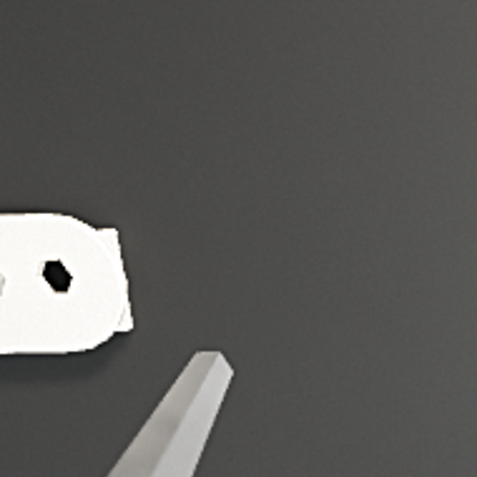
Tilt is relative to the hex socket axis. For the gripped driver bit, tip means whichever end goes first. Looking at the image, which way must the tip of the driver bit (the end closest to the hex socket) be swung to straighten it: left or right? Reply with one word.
right
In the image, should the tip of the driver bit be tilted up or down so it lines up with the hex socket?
up
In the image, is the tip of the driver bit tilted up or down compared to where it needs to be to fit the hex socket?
down
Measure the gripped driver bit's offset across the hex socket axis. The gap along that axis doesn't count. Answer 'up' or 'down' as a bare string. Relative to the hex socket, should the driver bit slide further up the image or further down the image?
up
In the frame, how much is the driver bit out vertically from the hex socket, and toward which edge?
9.3 mm, toward the bottom edge
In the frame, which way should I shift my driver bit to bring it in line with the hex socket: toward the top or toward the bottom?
top
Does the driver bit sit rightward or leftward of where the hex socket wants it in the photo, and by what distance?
Rightward, 40.0 mm
